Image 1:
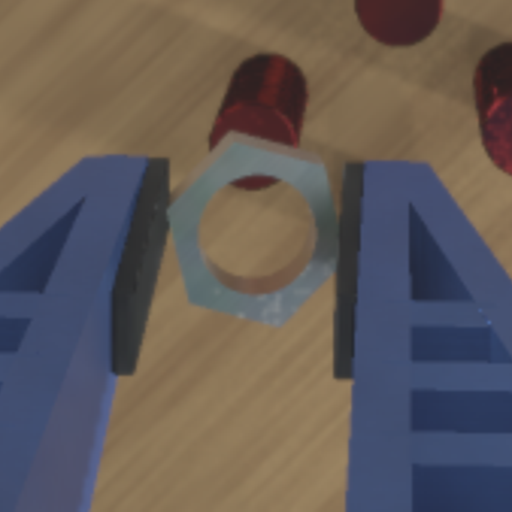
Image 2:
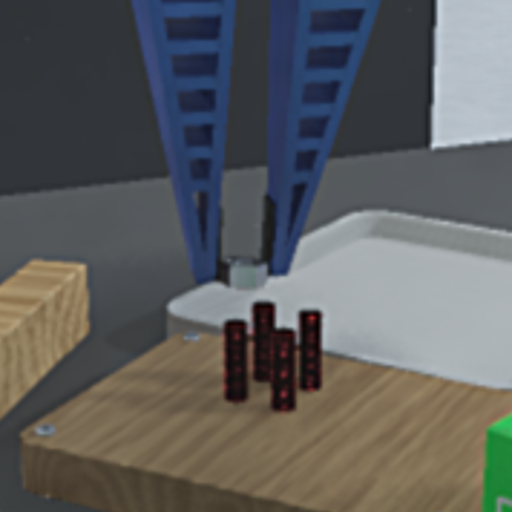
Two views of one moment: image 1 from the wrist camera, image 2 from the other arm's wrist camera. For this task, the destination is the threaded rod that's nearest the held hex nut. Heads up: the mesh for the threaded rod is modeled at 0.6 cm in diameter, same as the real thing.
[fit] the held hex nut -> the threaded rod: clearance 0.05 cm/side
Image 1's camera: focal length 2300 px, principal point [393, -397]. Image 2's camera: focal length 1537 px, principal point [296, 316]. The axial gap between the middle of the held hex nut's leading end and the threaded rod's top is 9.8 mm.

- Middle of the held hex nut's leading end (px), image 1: [253, 219]
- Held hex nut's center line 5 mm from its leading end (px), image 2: [243, 261]
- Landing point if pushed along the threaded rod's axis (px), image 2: [241, 325]

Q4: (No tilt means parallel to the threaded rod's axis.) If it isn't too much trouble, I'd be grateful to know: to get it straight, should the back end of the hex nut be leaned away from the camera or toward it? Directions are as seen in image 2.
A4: Toward

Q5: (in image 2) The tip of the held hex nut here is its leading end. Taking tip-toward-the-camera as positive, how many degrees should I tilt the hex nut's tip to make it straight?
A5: -6 degrees
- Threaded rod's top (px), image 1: [252, 147]
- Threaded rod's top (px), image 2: [235, 322]
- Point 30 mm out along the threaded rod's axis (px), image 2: [234, 192]
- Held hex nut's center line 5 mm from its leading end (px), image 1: [257, 234]

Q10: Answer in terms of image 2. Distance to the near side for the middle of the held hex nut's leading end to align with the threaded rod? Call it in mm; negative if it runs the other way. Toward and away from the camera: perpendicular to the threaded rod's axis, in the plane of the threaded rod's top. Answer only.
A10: -1.9

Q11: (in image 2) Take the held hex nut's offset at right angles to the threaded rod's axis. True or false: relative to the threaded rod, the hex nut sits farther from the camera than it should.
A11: False

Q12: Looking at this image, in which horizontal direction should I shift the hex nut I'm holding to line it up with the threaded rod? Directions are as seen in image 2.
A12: To the left.

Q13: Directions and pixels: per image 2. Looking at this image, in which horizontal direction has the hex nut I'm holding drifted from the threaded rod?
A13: To the right.
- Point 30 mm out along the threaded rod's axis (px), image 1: [215, 275]
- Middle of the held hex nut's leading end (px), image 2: [241, 283]
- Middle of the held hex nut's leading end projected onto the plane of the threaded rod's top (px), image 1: [262, 181]
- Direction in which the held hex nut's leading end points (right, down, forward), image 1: [-0.11, 0.09, 0.99]

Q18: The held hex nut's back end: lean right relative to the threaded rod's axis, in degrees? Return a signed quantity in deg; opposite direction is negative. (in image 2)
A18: 5

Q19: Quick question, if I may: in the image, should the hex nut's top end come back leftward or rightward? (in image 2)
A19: It should come back 5° leftward.

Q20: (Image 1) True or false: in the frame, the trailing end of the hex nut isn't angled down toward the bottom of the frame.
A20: True

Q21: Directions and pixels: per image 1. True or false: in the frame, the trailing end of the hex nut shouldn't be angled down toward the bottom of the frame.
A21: False

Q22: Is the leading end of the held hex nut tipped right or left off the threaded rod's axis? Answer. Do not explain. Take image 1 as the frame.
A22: Left

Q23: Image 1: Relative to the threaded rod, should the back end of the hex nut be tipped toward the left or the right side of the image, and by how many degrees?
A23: Toward the left side, 6 degrees
